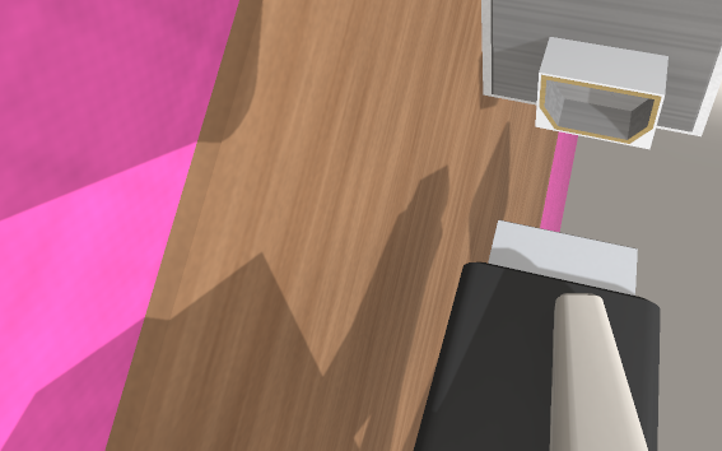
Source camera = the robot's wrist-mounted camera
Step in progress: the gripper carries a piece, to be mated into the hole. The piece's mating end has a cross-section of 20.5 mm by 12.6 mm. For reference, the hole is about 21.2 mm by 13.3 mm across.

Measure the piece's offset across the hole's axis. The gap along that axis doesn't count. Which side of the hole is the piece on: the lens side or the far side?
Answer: the lens side
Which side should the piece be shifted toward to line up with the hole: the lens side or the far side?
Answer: the far side
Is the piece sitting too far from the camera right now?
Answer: No
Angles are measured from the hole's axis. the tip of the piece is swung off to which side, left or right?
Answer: left
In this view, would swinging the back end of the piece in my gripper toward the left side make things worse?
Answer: No
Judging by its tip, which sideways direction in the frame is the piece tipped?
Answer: Left
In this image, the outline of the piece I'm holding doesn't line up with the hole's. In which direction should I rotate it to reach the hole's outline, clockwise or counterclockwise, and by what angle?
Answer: Counterclockwise, 2°.
